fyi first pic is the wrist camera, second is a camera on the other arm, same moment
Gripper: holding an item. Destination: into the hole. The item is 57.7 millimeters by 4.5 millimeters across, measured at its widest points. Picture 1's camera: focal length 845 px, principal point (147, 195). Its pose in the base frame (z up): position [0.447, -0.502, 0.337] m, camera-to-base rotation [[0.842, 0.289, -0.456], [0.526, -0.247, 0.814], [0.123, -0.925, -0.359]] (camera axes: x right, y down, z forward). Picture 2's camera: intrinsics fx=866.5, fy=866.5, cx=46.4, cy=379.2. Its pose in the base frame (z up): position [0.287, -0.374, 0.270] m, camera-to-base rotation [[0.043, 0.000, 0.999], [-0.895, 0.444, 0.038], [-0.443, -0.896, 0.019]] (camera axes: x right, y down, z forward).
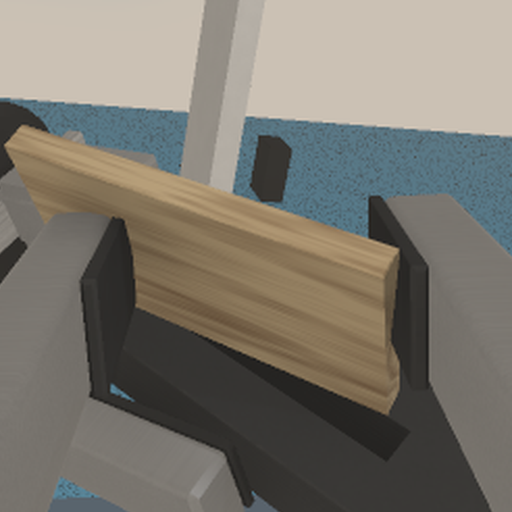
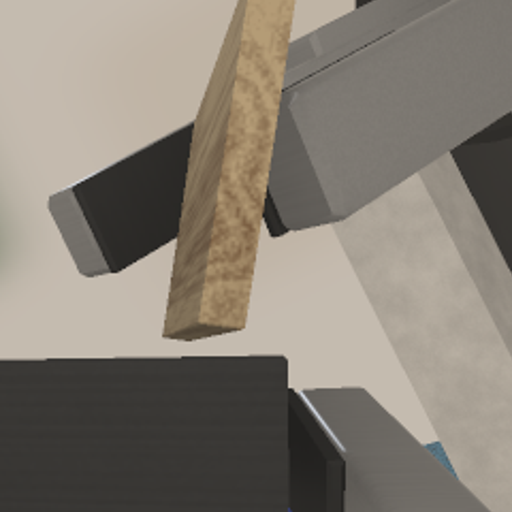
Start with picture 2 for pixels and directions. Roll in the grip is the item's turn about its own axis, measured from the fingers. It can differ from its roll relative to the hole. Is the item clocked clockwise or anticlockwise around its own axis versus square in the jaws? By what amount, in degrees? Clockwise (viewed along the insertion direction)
30° clockwise

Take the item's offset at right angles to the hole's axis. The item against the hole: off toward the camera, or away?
toward the camera

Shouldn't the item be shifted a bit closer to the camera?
No

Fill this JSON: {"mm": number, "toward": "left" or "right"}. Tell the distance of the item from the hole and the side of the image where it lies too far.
{"mm": 1.7, "toward": "right"}

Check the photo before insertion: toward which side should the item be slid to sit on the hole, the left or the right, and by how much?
The left, 1.7 mm

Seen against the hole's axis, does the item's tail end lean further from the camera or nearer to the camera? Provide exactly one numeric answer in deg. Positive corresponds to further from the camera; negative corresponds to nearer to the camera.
-1

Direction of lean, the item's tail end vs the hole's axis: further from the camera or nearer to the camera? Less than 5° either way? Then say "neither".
neither

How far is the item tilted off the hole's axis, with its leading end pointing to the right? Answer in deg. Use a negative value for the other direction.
-9

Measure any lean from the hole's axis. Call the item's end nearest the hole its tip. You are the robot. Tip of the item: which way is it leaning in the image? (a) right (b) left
b

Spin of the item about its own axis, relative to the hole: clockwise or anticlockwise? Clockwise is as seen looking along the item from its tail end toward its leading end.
Anticlockwise
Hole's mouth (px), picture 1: (238, 342)
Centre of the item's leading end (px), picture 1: (221, 329)
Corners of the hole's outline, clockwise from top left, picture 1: (100, 270), (125, 250), (410, 431), (386, 461)
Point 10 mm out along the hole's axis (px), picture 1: (235, 303)
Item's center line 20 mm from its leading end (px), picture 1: (199, 259)
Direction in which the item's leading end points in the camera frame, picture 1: [0.22, 0.63, 0.75]
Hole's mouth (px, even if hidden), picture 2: (179, 363)
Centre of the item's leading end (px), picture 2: (192, 334)
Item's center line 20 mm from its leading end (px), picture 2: (216, 182)
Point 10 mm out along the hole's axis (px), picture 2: (179, 288)
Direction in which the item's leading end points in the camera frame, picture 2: [-0.14, 0.99, 0.03]
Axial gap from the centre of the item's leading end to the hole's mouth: 3.7 mm
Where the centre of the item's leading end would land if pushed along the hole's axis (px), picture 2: (193, 363)
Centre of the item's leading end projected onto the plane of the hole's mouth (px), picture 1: (222, 343)

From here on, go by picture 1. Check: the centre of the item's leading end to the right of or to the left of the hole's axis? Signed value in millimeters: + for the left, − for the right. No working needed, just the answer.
+2.7
